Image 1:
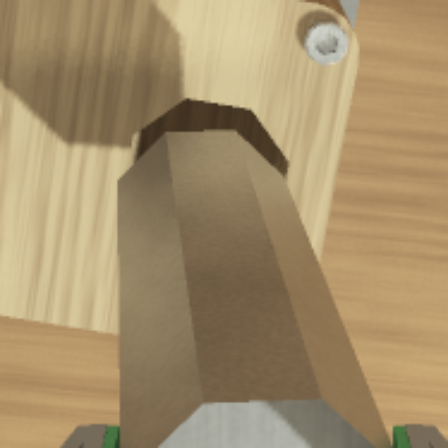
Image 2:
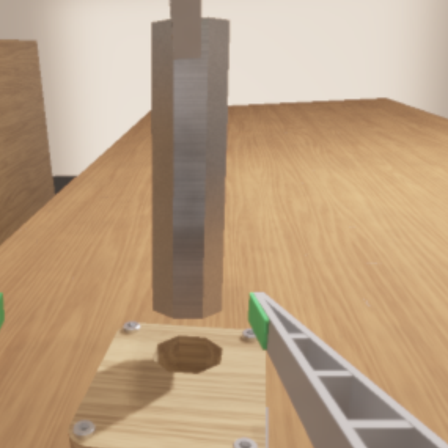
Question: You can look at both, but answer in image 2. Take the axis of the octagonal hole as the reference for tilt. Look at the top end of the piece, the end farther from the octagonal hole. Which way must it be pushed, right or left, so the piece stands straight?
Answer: Left

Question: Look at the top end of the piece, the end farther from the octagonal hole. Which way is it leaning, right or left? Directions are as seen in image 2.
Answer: Right

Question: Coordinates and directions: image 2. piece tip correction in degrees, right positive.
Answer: 2

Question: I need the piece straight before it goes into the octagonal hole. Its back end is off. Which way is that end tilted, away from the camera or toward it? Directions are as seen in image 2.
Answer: Away from the camera.
